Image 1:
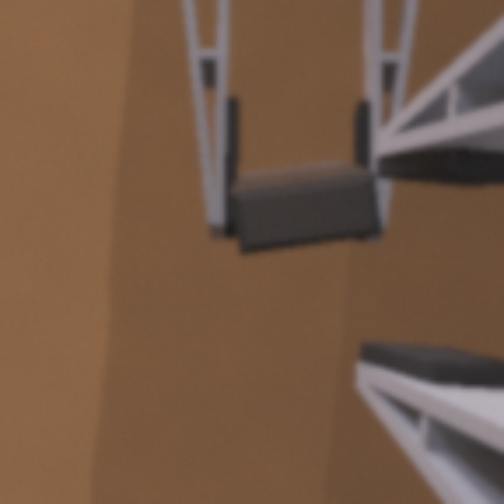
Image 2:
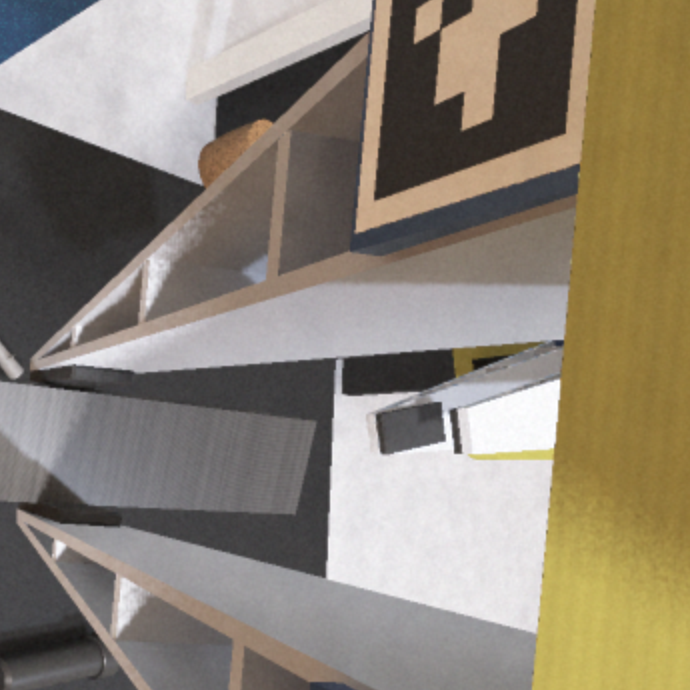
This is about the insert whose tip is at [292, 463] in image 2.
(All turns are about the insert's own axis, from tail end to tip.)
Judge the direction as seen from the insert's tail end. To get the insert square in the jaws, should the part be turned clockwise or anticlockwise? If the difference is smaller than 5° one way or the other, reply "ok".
anticlockwise

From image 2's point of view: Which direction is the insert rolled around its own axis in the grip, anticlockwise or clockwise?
clockwise

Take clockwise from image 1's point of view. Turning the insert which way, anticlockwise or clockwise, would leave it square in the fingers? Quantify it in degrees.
clockwise, 9°

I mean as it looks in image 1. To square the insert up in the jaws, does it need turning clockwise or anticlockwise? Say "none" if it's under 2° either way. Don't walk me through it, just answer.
clockwise
